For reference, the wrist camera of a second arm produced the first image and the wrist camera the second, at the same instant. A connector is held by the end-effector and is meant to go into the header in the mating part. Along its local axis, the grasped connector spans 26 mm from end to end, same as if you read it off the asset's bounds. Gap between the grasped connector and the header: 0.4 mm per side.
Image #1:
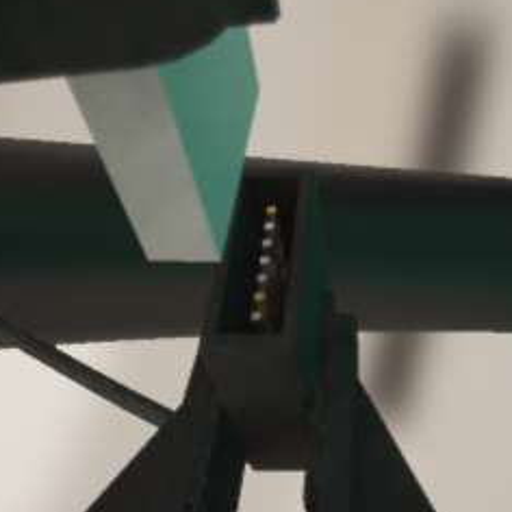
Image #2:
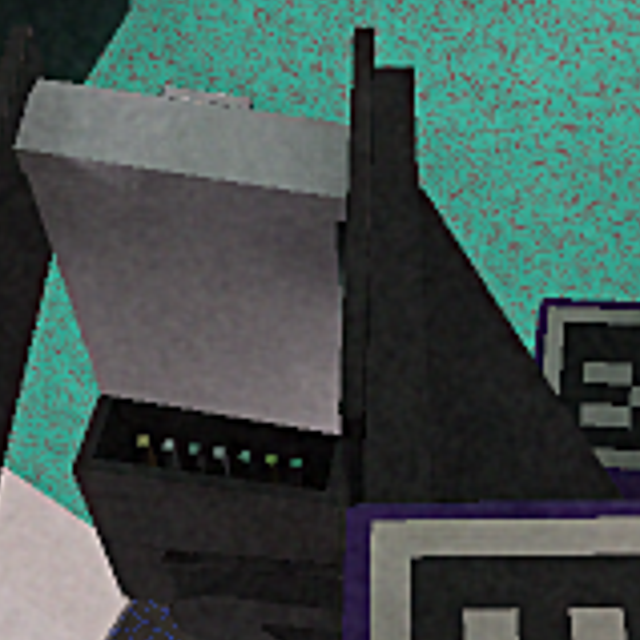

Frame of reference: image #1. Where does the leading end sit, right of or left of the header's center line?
Left

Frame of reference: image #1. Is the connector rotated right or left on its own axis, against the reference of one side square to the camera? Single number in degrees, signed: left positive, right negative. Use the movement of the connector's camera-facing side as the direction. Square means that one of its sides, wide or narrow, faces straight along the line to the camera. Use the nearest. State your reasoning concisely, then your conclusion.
Across its leading end, its midline runs from [178, 168] to [243, 170]
Square to the camera, that would run from [178, 177] to [242, 162]
So it's rolled about 21° left
Answer: 21

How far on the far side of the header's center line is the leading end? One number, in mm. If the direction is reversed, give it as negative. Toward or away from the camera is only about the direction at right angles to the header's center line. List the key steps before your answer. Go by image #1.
Image #1: leading end at [210, 169], header at [261, 248]
Image #2: leading end at [233, 387], header at [217, 442]
Let g be the gap along the axis, d the offset away from image #1's camera, and s the offset to the right in image #1
s ≈ -2.2 mm
In image #1 it looks 6.0 mm out along the axis: 0.68 g + 0.74 d + 0.02 s = 6.0
In image #2 it looks 1.8 mm across the axis (right is positive): -0.99 d + 0.13 s = 1.8
Solving: g = 11.2 mm, d = -2.1 mm
Answer: -2.1

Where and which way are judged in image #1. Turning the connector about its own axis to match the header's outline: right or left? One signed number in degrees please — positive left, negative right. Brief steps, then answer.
Across its leading end, its midline runs from [178, 168] to [243, 170]
Matched to the header, that would run from [178, 169] to [243, 169]
So it's rolled about 2° left
Answer: -2

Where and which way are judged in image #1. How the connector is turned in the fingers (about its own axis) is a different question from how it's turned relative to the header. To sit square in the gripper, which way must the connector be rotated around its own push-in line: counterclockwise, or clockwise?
It must be rotated counterclockwise, by 11 degrees.

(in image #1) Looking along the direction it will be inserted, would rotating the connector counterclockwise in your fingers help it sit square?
Yes
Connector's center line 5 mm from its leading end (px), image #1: [193, 109]
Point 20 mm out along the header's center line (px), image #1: [207, 28]
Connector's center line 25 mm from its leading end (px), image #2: [188, 147]
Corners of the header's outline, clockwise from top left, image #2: [114, 396], [339, 427], [326, 491], [92, 458]
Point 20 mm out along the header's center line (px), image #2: [184, 291]
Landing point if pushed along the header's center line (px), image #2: [247, 464]
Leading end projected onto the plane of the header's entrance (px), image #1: [241, 272]
